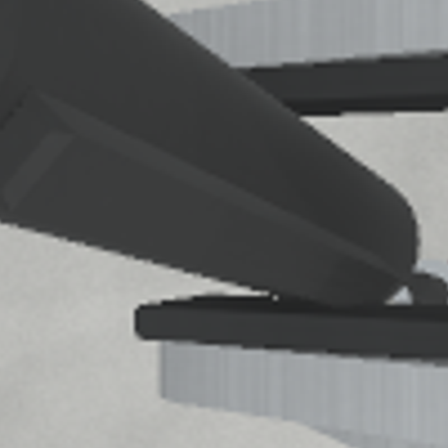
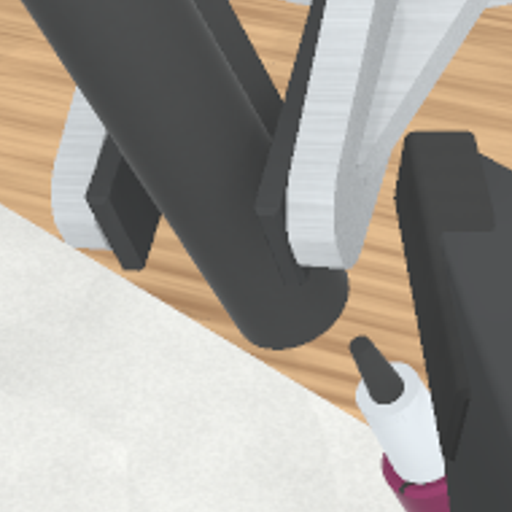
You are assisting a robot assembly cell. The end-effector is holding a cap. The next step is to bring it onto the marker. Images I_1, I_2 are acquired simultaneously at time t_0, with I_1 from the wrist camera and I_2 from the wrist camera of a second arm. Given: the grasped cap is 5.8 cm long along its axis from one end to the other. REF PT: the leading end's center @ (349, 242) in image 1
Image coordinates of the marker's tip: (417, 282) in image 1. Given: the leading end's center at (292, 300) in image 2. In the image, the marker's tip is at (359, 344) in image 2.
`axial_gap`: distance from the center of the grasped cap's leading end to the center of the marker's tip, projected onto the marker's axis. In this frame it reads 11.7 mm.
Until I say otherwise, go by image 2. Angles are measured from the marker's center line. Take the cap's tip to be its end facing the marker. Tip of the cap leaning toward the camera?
No

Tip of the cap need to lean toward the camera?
Yes

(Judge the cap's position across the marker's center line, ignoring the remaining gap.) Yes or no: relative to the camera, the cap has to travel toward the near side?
No

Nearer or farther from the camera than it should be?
nearer

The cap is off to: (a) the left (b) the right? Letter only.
a
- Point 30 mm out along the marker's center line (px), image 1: (340, 209)
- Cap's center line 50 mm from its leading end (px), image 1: (9, 79)
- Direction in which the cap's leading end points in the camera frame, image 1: [0.46, 0.18, 0.87]
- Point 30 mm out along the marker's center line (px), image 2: (232, 138)
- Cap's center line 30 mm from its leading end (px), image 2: (161, 86)
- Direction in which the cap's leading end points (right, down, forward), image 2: [0.43, 0.67, 0.60]
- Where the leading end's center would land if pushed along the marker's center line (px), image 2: (339, 374)
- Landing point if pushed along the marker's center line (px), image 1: (378, 267)

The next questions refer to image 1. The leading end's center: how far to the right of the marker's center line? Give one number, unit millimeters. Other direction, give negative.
-3.4

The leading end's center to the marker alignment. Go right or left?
Right
